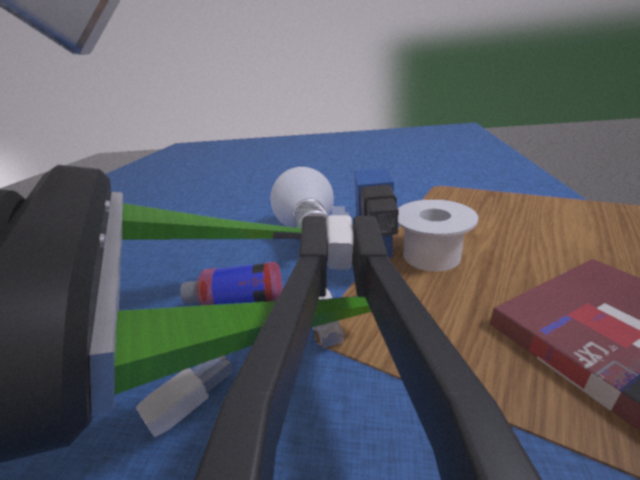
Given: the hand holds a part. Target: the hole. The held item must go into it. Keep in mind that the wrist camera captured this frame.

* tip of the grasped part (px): (338, 216)
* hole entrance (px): (384, 223)
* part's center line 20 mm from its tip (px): (338, 234)
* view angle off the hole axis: 28 degrees
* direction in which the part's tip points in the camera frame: [0.03, -0.48, 0.87]
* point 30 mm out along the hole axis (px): (394, 249)
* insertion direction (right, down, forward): [0.01, -0.49, 0.87]
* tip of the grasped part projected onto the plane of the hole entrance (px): (337, 205)
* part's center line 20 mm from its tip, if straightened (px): (339, 234)
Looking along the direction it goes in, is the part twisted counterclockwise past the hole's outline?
No.
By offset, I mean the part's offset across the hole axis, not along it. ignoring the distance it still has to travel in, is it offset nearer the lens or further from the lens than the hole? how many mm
nearer the lens, 18 mm
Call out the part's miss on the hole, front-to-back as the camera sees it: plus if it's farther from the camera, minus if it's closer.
-18 mm
